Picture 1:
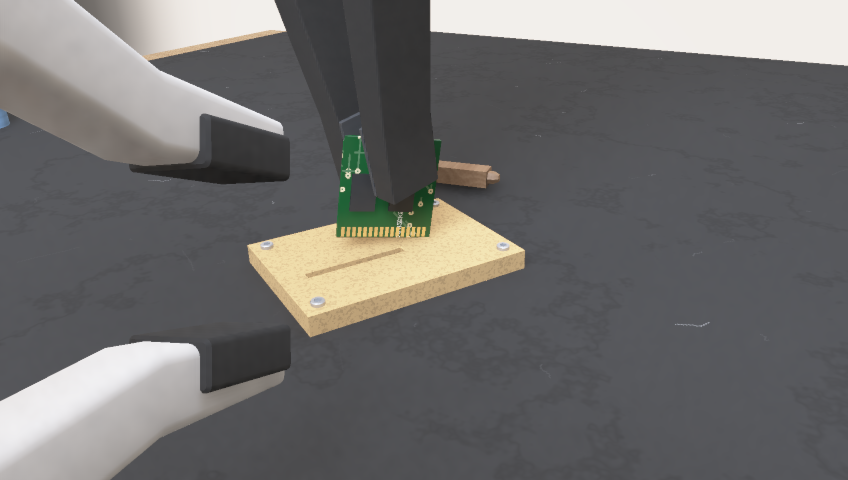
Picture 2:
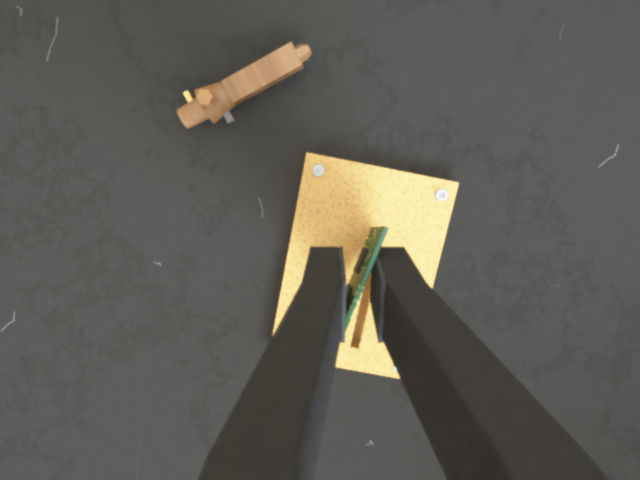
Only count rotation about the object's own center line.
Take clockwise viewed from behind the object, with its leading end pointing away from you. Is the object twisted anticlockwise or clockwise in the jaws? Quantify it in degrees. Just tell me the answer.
clockwise, 22°
